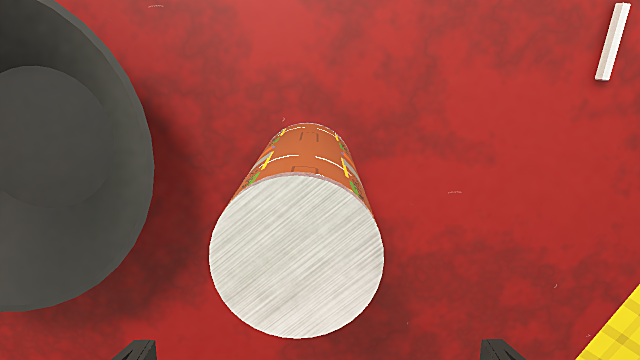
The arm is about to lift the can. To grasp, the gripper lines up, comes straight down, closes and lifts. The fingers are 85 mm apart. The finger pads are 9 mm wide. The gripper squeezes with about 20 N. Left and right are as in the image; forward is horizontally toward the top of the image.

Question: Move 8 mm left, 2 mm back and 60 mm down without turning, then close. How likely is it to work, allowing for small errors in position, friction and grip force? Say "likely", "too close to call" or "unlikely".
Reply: too close to call

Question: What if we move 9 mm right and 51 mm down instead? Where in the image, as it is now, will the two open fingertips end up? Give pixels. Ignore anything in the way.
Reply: (226, 271) and (455, 271)
